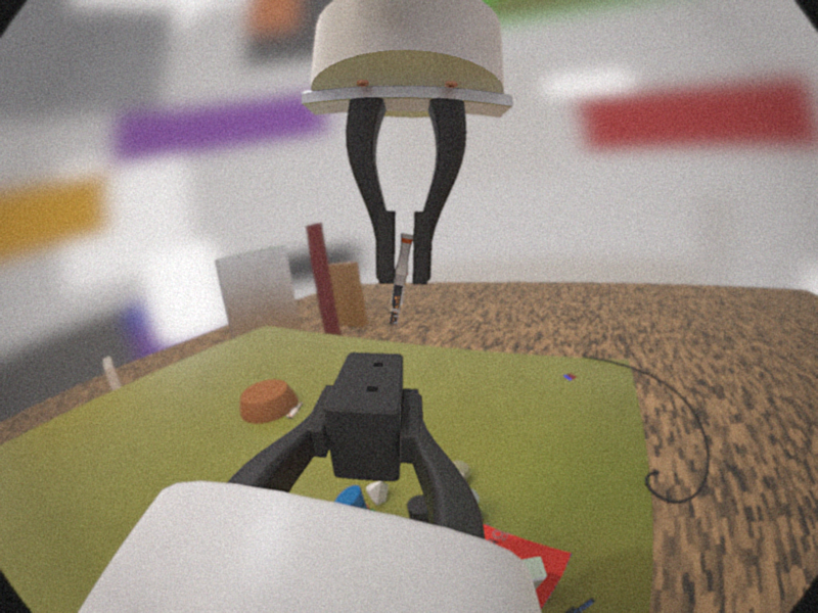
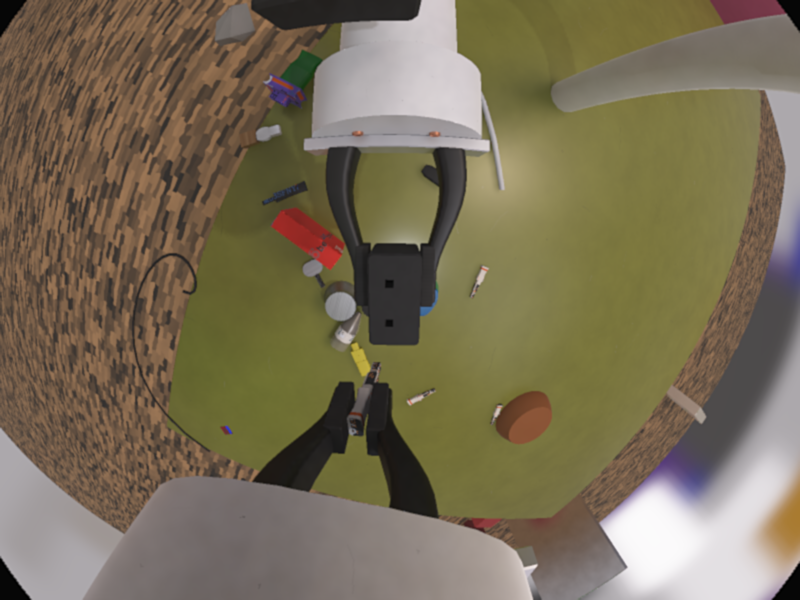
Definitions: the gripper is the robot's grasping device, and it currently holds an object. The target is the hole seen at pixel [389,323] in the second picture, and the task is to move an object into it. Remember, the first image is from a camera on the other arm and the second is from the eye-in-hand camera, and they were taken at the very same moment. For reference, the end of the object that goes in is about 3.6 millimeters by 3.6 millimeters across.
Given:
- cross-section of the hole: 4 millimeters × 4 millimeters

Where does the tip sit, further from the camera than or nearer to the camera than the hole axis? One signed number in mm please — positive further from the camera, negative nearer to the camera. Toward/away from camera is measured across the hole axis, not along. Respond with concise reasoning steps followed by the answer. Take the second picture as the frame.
The second picture: tip at (377, 364), hole at (389, 323)
The first picture: tip at (393, 324), hole at (378, 364)
Let g be the gap along the axis, d the offset away from the second picture's camera, and s the offset to the right in the second picture
s ≈ -3.3 mm
In the second picture it looks 20.3 mm out along the axis: 0.41 g + 0.91 d + 0.02 s = 20.3
In the first picture it looks 17.9 mm out along the axis: 0.9 g + 0.42 d + 0.1 s = 17.9
Solving: g = 12.4 mm, d = 16.8 mm
Answer: 16.8

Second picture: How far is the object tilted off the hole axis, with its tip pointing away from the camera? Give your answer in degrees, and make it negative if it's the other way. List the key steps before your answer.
Tip at (377, 364)
30 mm back along its center line: (361, 408)
If it were straight, that would be at (371, 404)
The difference has a component of 5.2 px further from the camera
At about 1.89 px/mm, that's 5.2 / 1.89 = 2.8 mm
Its back end leans asin(2.8 / 30) = 5° that way, so its tip points nearer to the camera
Answer: -5

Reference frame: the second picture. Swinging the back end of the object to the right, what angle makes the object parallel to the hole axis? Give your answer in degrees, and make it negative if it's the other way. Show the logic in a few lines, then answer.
Tip at (377, 364)
30 mm back along its center line: (361, 408)
If it were straight, that would be at (371, 404)
The difference has a component of 9.9 px to the left
At about 2.55 px/mm, that's 9.9 / 2.55 = 3.9 mm
Its back end leans asin(3.9 / 30) = 7° that way, so its tip points to the right
Answer: 7
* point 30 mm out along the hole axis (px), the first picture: (377, 293)
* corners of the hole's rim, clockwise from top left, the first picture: (374, 362), (383, 362), (382, 366), (372, 366)
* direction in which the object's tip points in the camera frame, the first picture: [-0.16, 0.97, 0.17]
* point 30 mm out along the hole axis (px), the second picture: (386, 353)
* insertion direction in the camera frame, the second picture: [0.00, -0.33, 0.95]
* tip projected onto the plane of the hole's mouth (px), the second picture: (379, 352)
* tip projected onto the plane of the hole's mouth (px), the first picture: (393, 349)
